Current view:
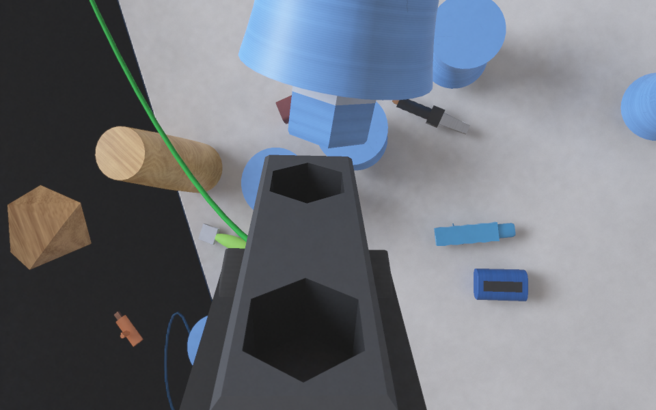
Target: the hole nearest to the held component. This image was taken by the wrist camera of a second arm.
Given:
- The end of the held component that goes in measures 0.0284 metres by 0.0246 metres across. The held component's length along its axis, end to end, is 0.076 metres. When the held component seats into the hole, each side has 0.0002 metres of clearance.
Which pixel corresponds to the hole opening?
(307,181)
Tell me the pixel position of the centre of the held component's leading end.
(326,130)
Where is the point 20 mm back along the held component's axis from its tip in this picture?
(336,68)
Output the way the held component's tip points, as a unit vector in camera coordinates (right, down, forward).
[-0.15, 0.83, 0.53]
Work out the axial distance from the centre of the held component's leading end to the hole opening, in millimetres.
19.1 mm
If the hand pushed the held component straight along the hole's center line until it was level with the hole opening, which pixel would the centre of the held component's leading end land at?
(324,182)
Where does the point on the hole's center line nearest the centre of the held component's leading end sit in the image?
(308,129)
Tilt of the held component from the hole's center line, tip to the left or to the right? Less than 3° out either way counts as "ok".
Left
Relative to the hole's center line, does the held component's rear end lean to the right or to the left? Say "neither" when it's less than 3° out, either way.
Right
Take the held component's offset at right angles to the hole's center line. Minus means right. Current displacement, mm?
-5.9 mm
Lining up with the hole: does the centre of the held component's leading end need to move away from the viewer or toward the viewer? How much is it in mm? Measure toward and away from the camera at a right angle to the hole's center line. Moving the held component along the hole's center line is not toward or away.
Away, 0.3 mm
